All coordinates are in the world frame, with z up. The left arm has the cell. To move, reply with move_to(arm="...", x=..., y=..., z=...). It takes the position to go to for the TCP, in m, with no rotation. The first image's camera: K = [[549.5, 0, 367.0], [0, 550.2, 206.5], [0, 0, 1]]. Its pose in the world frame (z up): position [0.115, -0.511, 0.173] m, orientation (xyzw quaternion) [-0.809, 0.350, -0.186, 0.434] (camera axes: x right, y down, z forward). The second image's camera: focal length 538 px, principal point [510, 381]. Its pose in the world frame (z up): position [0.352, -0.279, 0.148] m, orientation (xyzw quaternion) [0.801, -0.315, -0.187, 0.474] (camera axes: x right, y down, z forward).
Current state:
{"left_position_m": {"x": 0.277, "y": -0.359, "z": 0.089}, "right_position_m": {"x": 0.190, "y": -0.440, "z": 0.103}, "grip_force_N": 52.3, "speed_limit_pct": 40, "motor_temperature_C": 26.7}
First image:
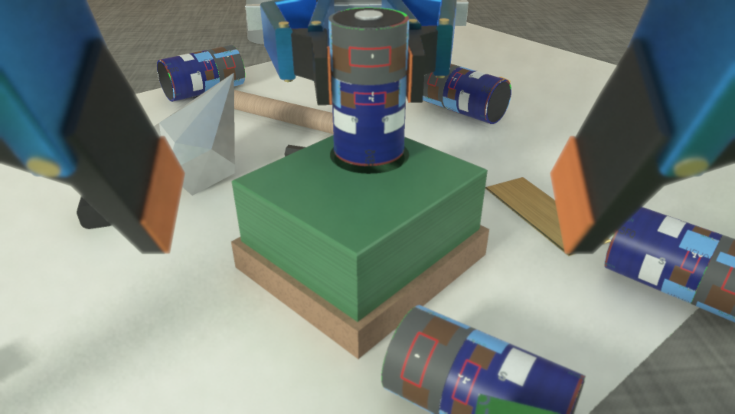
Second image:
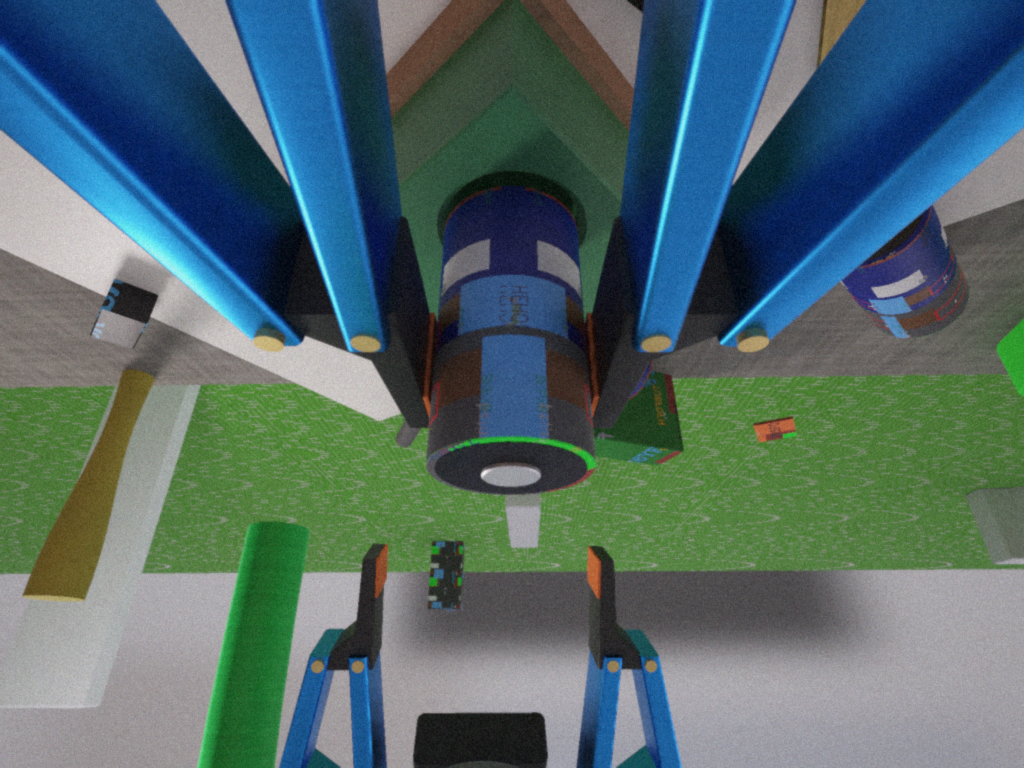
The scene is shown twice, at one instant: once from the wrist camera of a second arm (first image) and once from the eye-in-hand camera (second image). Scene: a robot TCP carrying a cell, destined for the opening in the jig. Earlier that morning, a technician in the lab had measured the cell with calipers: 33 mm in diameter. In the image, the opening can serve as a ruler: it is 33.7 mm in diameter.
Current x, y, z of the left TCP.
{"x": 0.277, "y": -0.359, "z": 0.089}
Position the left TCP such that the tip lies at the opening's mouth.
move_to(arm="left", x=0.277, y=-0.359, z=0.087)
